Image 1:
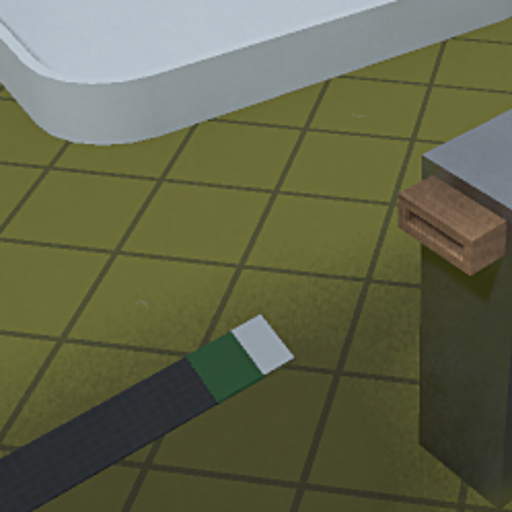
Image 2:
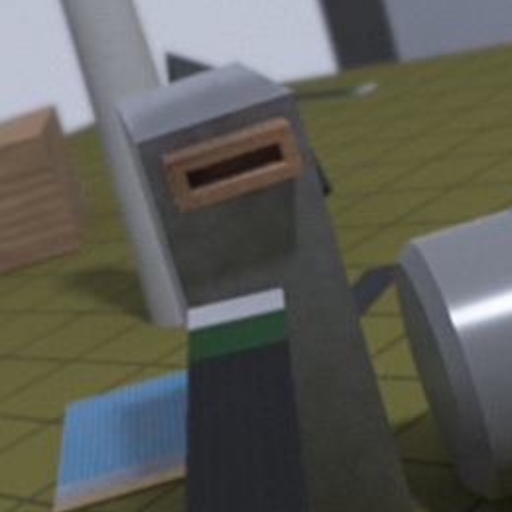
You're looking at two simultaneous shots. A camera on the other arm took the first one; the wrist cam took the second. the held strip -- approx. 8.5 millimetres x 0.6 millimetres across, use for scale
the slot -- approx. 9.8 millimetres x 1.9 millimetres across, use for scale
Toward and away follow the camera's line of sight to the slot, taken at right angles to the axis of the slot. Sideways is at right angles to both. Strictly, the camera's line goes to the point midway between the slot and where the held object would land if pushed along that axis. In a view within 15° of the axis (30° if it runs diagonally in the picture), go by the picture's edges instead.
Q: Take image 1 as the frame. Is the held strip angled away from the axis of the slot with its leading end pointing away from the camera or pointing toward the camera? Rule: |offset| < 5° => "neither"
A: toward
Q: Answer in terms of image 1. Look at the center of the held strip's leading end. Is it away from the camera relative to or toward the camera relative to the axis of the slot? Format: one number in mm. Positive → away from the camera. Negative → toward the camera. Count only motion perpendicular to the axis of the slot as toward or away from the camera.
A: 9.1
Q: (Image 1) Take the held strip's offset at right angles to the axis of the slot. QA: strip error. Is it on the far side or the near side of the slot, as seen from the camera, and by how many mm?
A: Far side, 9.1 mm
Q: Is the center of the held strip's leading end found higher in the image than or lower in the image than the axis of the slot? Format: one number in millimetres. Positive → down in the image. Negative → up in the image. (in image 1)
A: 1.4
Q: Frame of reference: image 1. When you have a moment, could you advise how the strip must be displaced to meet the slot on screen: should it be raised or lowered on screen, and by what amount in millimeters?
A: Raised, 1.4 mm
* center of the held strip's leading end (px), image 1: (277, 337)
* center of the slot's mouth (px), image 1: (433, 234)
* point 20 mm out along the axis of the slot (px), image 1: (304, 307)
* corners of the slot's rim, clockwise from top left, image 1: (406, 210), (461, 246), (461, 258), (406, 222)
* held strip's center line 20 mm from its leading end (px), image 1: (120, 425)
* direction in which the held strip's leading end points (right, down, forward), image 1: [0.81, -0.43, 0.40]
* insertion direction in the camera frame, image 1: [0.71, -0.37, 0.60]
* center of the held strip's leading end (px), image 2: (235, 301)
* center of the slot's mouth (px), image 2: (235, 168)
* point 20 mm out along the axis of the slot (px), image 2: (265, 201)
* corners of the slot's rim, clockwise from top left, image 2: (186, 174), (279, 144), (284, 162), (191, 192)
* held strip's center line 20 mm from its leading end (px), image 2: (240, 415)
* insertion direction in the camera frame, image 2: [-0.04, -0.23, 0.97]
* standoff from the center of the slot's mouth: 20.5 mm
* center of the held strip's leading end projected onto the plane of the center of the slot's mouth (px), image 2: (208, 254)
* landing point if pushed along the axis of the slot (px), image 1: (405, 263)
